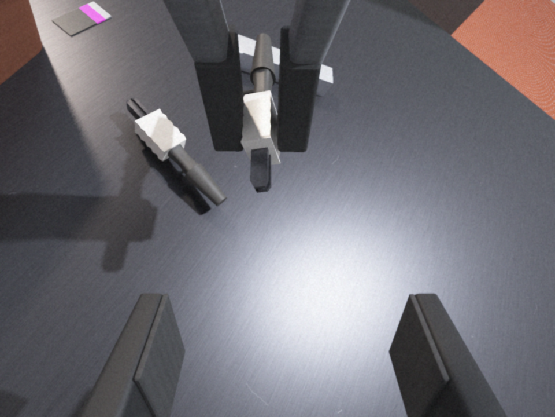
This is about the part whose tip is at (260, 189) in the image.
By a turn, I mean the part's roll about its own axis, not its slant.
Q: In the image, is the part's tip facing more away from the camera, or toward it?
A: Toward
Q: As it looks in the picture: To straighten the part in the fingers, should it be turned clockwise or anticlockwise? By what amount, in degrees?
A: Clockwise, 14.1 degrees
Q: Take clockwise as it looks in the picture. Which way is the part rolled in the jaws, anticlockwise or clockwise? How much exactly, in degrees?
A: Anticlockwise, 14.1 degrees
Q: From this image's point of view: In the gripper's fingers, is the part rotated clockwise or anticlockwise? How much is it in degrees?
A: Anticlockwise, 14.1 degrees
